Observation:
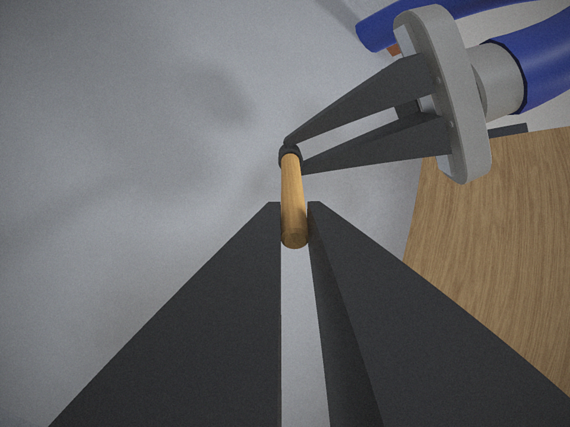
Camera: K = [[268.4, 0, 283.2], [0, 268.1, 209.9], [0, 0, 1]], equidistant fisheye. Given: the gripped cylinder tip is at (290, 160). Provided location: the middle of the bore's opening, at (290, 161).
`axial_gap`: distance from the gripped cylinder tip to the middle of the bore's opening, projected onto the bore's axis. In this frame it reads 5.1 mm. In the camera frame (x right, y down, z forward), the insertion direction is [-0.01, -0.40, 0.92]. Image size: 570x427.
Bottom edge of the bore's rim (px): (290, 170)
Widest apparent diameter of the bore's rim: 18 px
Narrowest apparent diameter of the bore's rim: 17 px
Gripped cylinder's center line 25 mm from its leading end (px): (291, 177)
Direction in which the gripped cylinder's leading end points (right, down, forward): [-0.01, -0.57, 0.82]
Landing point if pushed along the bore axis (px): (289, 159)

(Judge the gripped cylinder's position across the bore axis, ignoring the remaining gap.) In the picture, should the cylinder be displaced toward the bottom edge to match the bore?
Yes

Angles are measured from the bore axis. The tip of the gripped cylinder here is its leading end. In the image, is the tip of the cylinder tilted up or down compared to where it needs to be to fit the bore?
up
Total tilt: 11°
